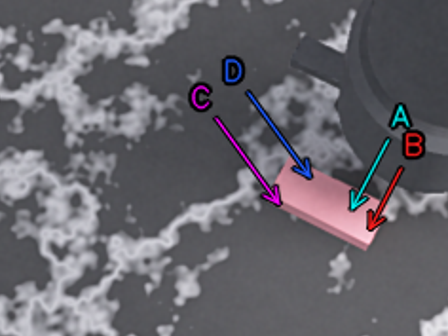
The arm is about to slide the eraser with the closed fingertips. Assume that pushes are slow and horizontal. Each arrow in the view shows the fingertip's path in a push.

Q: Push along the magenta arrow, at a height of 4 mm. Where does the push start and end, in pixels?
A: From [216, 118] to [278, 203]

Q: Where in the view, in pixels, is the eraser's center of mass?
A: [327, 203]

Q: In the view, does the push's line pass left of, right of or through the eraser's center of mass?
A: Left of it

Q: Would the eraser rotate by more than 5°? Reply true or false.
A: true
